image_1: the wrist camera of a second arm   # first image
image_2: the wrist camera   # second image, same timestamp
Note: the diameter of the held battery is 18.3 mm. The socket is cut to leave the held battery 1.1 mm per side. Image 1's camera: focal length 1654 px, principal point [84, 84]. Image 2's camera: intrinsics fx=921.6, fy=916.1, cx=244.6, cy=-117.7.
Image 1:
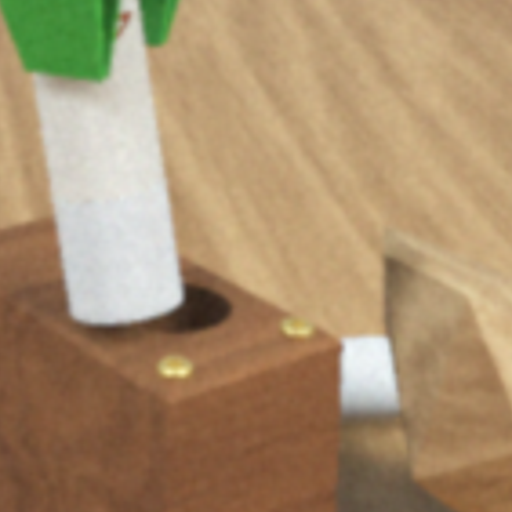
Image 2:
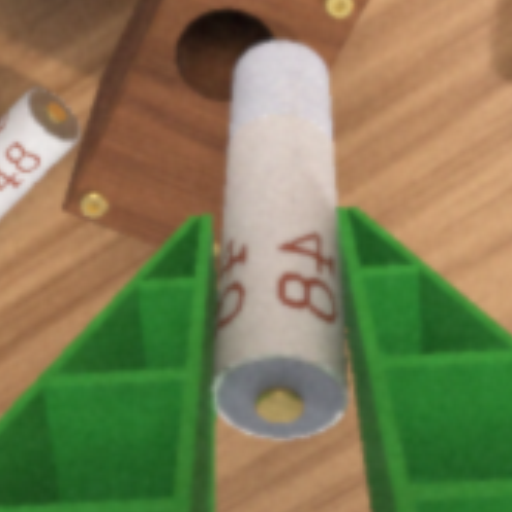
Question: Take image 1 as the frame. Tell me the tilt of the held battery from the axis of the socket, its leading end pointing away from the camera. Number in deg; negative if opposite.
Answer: -8

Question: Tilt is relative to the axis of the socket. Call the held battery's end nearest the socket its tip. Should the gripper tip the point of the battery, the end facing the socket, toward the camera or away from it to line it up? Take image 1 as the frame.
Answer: Away from it
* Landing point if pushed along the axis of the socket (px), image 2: [280, 69]
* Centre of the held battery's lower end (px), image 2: [281, 77]

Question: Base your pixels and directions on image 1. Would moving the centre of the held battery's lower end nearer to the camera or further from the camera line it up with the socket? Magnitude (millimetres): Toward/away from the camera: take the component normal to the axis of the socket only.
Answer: 8 mm further

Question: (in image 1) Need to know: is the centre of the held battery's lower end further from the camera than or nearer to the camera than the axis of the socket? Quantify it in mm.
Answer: 8 mm nearer
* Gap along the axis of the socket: 4 mm

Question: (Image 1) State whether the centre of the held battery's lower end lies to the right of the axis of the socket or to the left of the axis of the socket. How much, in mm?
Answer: 7 mm left

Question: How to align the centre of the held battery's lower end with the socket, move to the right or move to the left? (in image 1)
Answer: Right
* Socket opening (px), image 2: [226, 55]
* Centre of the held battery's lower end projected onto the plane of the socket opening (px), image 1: [126, 326]
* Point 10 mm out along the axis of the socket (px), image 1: [173, 252]
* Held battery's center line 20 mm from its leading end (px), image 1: [108, 188]
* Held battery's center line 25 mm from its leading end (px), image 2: [280, 173]
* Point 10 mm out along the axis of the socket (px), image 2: [226, 80]
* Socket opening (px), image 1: [172, 307]
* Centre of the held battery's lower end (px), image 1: [127, 306]
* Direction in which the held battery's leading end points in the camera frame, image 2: [0.04, -0.47, 0.88]

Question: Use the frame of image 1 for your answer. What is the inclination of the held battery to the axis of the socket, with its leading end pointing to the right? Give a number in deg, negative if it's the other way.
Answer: +9
